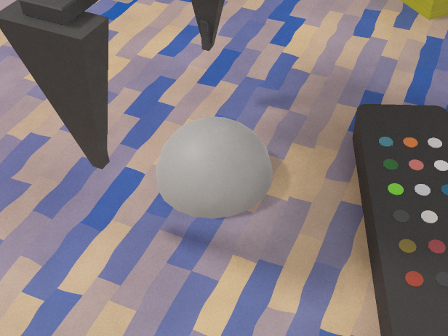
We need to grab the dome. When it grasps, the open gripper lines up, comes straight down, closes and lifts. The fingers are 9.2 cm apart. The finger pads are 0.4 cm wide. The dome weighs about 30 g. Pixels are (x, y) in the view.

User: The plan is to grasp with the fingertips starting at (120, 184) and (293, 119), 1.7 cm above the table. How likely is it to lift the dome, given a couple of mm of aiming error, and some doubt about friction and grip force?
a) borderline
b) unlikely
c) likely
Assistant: a
